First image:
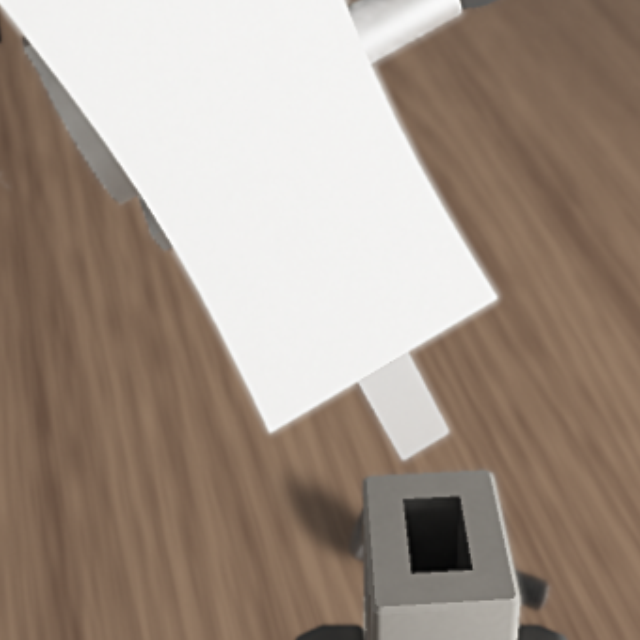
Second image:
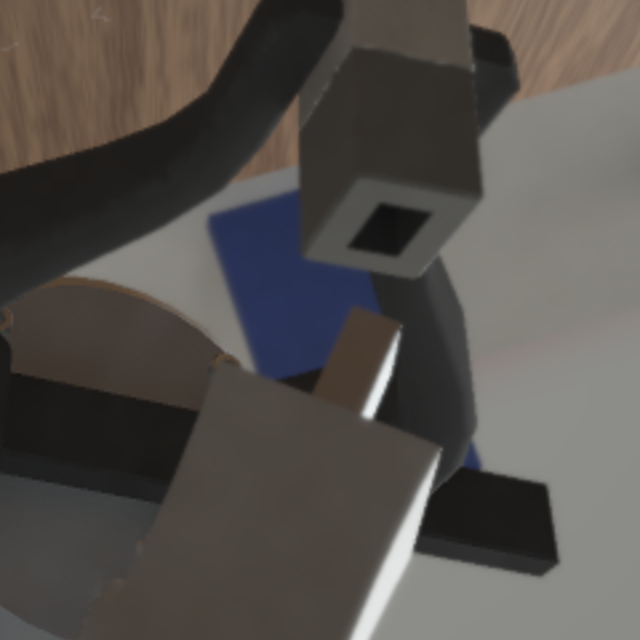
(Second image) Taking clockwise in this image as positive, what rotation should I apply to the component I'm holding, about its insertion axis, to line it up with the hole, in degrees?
+16°

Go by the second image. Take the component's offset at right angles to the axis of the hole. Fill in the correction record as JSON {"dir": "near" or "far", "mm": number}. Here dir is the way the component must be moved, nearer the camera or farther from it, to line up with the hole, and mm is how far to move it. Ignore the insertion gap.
{"dir": "far", "mm": 2}

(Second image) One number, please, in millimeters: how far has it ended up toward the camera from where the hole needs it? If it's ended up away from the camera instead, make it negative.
+2 mm

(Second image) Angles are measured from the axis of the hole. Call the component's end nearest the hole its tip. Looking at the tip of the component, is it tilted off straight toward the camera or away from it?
Away

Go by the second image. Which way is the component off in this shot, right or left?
It's off to the left.

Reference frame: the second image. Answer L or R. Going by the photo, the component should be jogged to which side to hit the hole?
R

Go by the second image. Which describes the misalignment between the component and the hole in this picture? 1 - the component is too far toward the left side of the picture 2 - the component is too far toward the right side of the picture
1

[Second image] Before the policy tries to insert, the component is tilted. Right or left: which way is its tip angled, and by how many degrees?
Right, 21 degrees

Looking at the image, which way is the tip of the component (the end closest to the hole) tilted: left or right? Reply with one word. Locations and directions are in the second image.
right

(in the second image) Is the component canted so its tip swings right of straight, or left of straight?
Right
